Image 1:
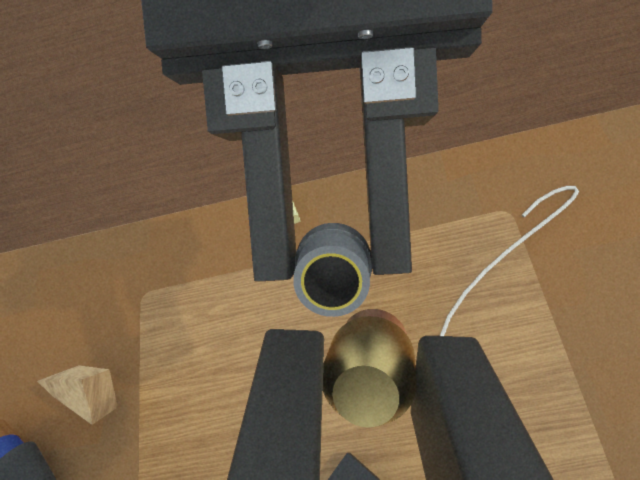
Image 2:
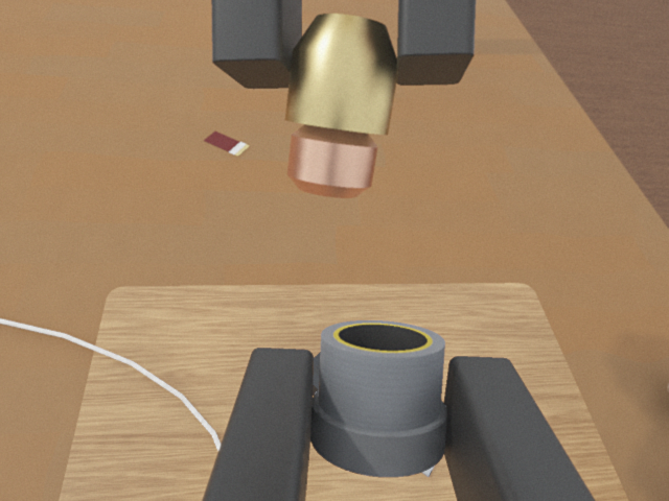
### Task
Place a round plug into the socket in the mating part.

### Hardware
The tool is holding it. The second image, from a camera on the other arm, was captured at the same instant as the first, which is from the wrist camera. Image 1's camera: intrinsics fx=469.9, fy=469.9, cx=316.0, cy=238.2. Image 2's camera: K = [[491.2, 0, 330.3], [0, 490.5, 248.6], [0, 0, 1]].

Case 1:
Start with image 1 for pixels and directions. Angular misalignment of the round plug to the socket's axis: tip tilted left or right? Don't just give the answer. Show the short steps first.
Tip at x=374, y=336
30 mm back along its center line: x=367, y=386
If it were straight, that would be at x=381, y=403
The difference has a component of 14.4 px left
At about 4.41 px/mm, that's 14.4 / 4.41 = 3.3 mm
Its back end leans asin(3.3 / 30) = 6° that way, so its tip points right
Answer: right
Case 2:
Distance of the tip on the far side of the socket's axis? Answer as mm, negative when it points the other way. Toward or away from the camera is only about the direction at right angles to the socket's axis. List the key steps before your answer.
Image 1: tip at x=374, y=336, socket at x=331, y=282
Image 2: tip at x=327, y=191, socket at x=382, y=336
Let g be the gap along the axis, d the offset away from image 1's camera, and s the offset to the right in image 1
s ≈ 13.5 mm
In image 1 it looks 14.5 mm out along the axis: 0.4 g + 0.91 d - 0.09 s = 14.5
In image 2 it looks 30.7 mm out along the axis: 0.96 g + 0.29 d - 0.01 s = 30.7
Solving: g = 31.0 mm, d = 3.6 mm
Answer: 3.6
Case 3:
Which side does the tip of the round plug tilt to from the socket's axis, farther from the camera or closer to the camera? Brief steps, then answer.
If it were straight, the round plug would be seen about 30° from end-on
It's seen about 22° from end-on
Its back end leans 30 - 22 = 8° closer to the camera, so its tip points farther from the camera
Answer: farther
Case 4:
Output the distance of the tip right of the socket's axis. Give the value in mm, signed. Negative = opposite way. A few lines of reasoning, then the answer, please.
Tip at x=374, y=336, socket at x=331, y=282
Gap along the axis ≈ 31.1 mm
Pushed straight in, it lands at x=370, y=292
Its miss has a component of 38.6 px right
Scale that way ≈ 2.85 px/mm
Offset = 38.6 / 2.85 = 13.5 mm
Answer: 13.5
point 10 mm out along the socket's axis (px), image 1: x=330, y=294
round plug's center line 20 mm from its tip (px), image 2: x=340, y=98
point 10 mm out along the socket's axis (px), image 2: x=384, y=291
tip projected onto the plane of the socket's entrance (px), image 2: x=322, y=328
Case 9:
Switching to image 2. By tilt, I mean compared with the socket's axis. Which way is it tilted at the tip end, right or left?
left
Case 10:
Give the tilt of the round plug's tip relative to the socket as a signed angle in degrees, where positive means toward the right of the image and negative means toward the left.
-6°
